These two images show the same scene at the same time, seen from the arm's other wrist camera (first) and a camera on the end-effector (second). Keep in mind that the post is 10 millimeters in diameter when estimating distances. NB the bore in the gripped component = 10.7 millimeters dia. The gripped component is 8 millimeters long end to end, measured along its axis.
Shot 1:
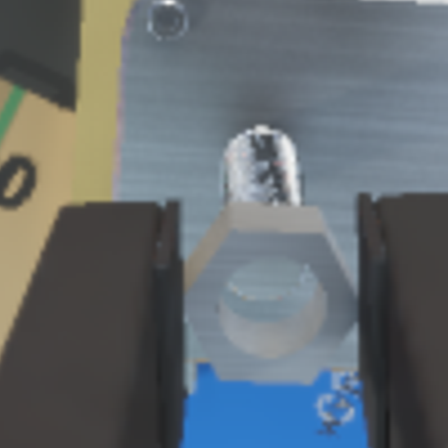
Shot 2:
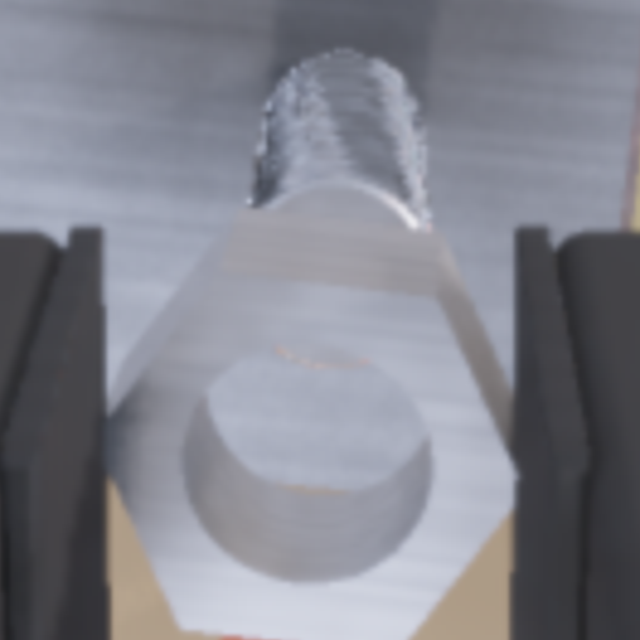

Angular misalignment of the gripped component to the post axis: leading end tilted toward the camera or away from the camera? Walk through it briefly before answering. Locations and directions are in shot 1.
If it were straight, the gripped component would be seen about 25° from end-on
It's seen about 22° from end-on
Its tail end leans 25 - 22 = 3° toward the camera, so its leading end points away from the camera
So: away
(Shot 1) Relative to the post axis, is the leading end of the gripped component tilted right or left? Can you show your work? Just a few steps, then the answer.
Leading end at (267, 275)
10 mm back along its center line: (273, 314)
If it were straight, that would be at (268, 319)
The difference has a component of 5.1 px right
At about 10.17 px/mm, that's 5.1 / 10.17 = 0.5 mm
Its tail end leans asin(0.5 / 10) = 3° that way, so its leading end points left
So: left
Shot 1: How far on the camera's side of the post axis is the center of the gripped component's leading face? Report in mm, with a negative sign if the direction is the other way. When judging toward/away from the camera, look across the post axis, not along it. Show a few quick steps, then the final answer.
Shot 1: leading end at (267, 275), post at (262, 262)
Shot 2: leading end at (322, 384), post at (334, 276)
Let g be the gap along the axis, d the offset away from shot 1's camera, and s the offset to the right in shot 1
s ≈ 0.4 mm
In shot 1 it looks 1.3 mm out along the axis: 0.42 g + 0.91 d = 1.3
In shot 2 it looks 4.8 mm out along the axis: 0.3 g - 0.95 d + 0.04 s = 4.8
Solving: g = 8.3 mm, d = -2.4 mm
So: 2.4
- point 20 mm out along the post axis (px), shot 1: (264, 349)
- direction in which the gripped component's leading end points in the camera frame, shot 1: [-0.09, -0.22, 0.97]
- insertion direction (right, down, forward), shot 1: [-0.04, -0.27, 0.96]
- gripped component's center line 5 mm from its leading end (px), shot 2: (313, 430)
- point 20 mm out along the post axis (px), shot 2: (326, 426)
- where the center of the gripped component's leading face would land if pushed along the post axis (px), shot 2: (325, 324)
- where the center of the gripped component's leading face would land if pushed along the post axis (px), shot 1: (266, 241)
